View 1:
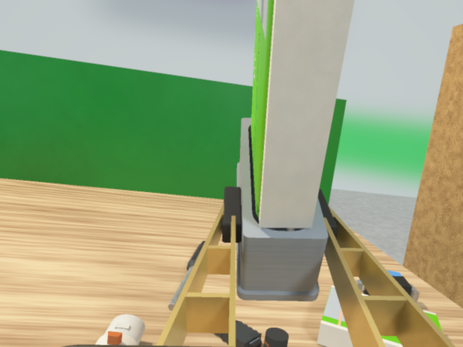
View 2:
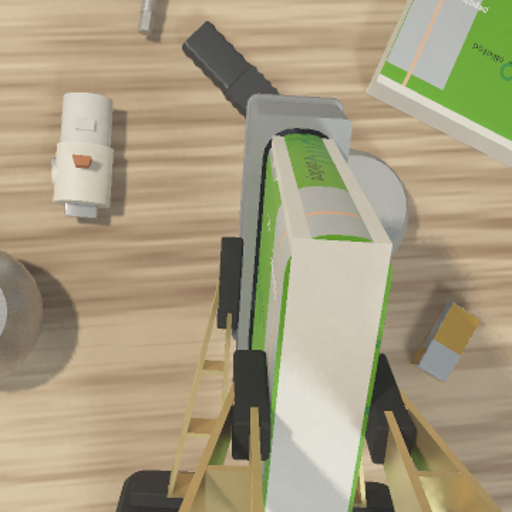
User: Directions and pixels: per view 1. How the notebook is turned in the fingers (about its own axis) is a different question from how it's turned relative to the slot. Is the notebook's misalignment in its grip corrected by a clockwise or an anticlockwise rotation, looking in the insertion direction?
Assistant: Anticlockwise
